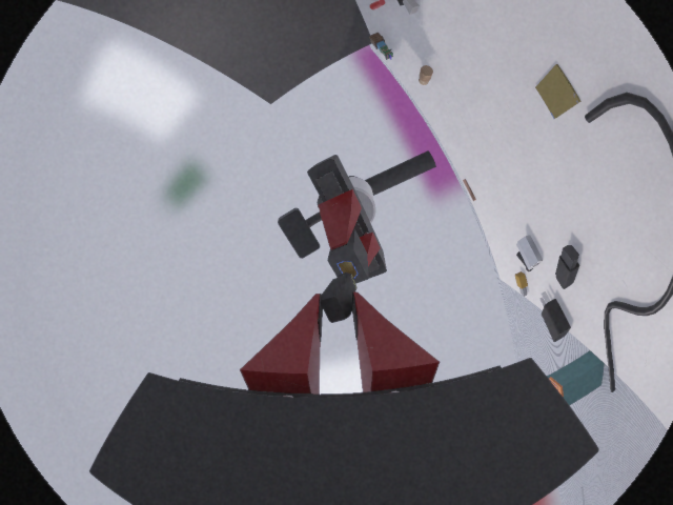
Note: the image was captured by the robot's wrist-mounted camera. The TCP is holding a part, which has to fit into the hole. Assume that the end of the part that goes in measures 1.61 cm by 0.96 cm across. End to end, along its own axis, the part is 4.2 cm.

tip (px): (348, 282)
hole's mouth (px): (348, 270)
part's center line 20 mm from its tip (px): (342, 294)
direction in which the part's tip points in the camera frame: [0.25, -0.24, 0.94]
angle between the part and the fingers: 16.8°
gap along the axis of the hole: 14.1 mm
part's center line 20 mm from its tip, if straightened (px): (347, 300)
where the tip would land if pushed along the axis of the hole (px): (349, 271)
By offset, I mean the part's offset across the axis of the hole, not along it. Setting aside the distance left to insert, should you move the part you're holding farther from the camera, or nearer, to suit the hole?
Nearer
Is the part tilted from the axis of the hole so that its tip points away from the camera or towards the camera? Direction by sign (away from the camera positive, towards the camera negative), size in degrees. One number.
12.6
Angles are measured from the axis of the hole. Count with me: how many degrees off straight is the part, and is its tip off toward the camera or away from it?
12.6 degrees, away from the camera.
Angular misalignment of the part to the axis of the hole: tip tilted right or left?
right
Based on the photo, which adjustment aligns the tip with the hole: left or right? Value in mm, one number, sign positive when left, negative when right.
0.9
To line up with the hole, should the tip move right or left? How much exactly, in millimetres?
0.9 mm left
